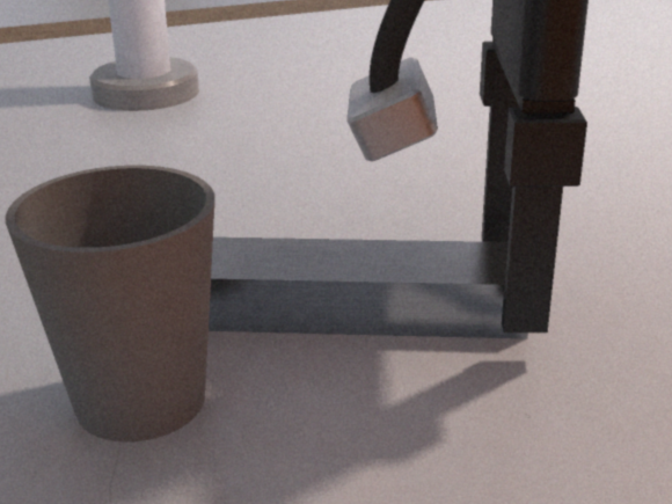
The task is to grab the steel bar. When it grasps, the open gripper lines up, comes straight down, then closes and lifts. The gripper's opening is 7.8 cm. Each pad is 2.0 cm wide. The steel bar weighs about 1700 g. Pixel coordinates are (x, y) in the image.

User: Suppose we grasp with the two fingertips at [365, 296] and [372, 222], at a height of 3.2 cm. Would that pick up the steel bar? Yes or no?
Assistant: No
